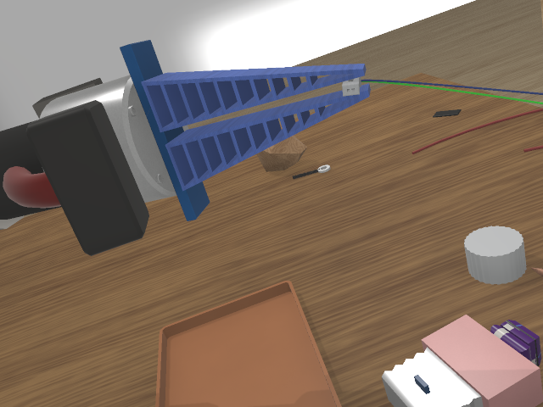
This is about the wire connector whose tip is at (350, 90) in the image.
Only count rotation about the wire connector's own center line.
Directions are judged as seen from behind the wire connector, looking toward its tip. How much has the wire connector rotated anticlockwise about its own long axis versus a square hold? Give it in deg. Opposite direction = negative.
8

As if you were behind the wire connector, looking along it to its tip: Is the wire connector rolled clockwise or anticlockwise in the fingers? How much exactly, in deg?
8 degrees anticlockwise
